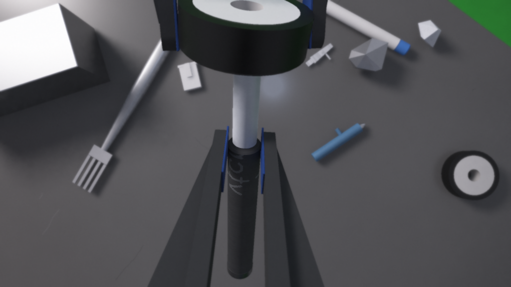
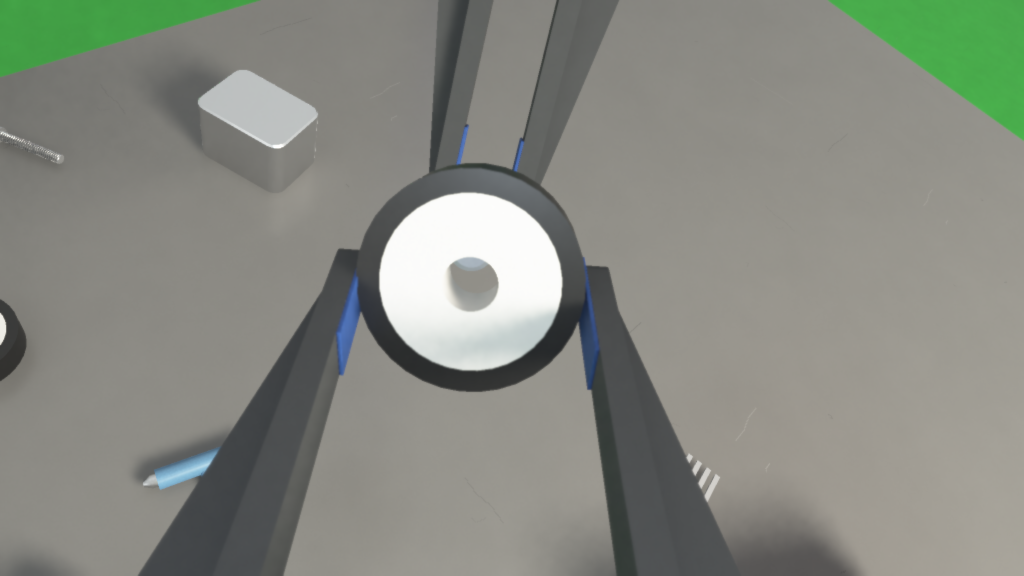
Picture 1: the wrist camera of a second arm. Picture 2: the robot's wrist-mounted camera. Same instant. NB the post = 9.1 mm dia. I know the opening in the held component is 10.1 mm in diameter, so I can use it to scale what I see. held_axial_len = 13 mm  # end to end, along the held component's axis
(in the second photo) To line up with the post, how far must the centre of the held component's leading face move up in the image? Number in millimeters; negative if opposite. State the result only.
3.0
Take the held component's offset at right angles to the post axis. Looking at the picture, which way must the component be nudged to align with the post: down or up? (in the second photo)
Up
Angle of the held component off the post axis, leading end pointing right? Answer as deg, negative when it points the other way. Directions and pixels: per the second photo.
4
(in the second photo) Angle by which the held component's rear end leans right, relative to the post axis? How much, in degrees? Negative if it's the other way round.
-4
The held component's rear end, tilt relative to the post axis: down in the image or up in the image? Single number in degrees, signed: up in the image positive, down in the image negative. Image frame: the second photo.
0
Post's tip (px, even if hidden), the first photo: (247, 60)
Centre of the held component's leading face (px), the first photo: (242, 48)
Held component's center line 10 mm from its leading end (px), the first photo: (246, 16)
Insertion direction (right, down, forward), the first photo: [-0.05, 0.79, 0.61]
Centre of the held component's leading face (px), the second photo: (476, 268)
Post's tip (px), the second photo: (471, 249)
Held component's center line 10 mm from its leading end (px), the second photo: (471, 280)
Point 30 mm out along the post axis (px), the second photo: (467, 288)
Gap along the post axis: 3.0 mm
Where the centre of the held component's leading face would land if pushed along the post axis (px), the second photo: (476, 264)
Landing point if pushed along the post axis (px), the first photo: (242, 56)
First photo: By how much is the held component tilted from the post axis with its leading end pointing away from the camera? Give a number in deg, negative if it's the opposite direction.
0
